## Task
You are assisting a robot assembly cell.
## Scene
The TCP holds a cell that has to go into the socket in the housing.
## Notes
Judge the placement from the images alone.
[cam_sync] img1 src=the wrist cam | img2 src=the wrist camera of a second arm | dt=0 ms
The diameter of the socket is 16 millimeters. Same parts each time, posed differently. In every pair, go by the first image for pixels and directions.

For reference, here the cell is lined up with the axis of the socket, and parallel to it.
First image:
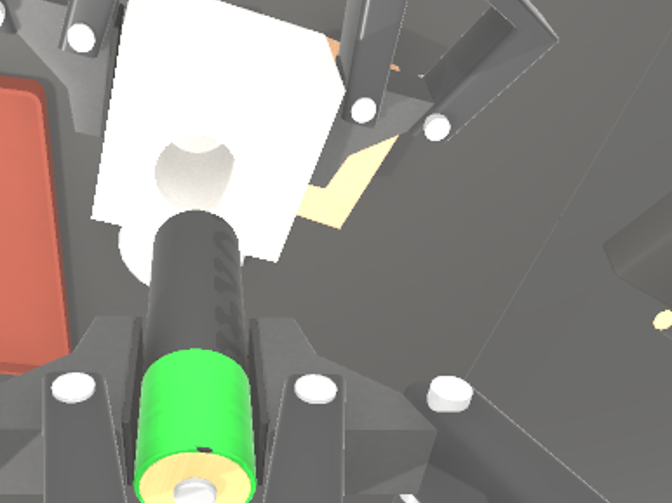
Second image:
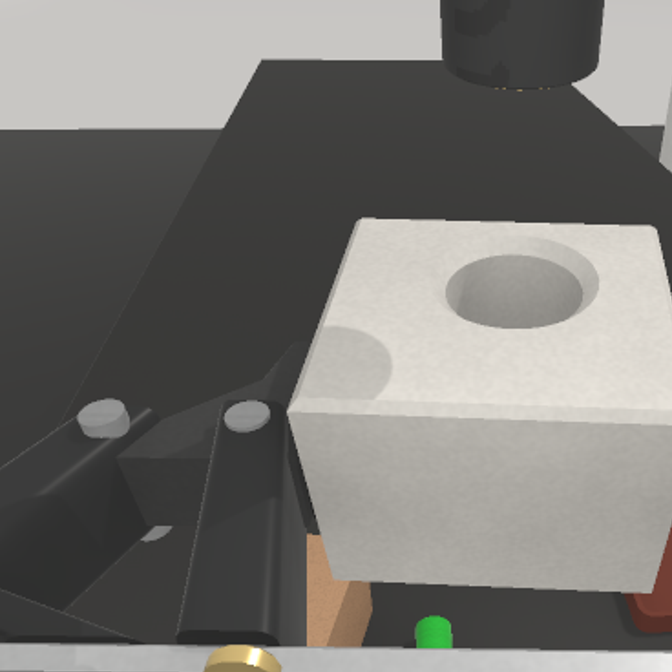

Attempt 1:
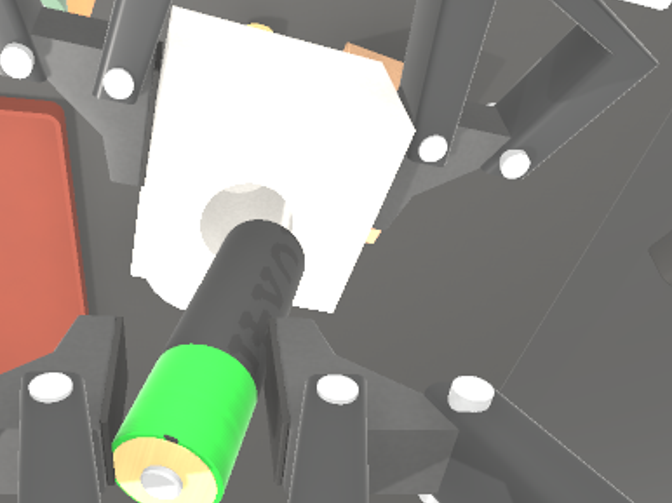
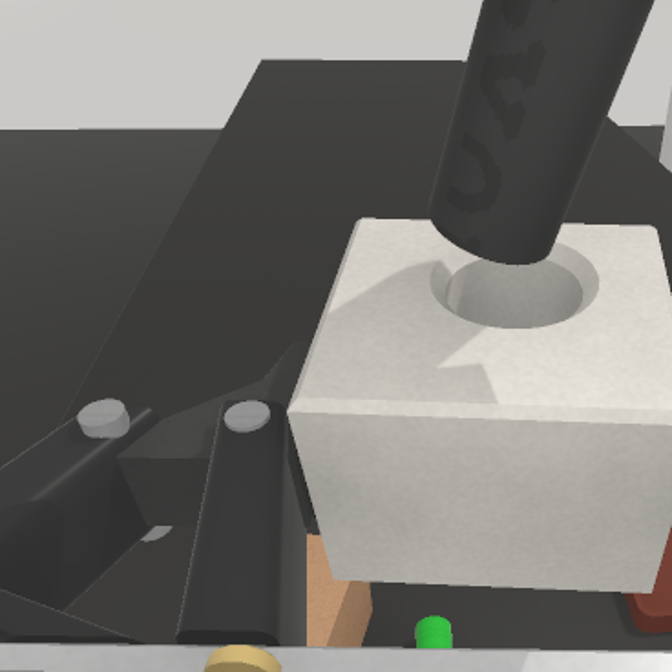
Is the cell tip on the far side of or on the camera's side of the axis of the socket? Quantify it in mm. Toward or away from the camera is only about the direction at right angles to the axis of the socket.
far side, 1.9 mm
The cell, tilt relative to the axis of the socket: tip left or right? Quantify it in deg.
right, 17°
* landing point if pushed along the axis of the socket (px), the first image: (261, 239)

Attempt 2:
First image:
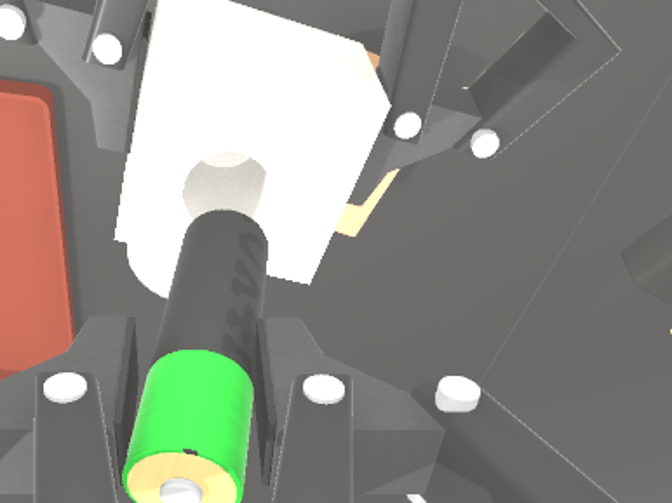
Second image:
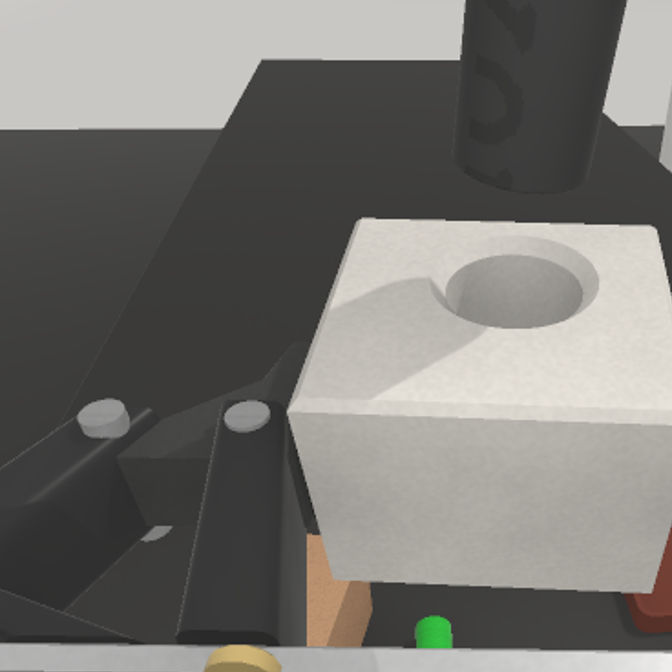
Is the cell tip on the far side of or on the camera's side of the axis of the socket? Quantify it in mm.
far side, 1.5 mm
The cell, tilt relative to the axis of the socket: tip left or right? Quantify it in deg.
right, 7°
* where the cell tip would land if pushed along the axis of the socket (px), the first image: (224, 207)
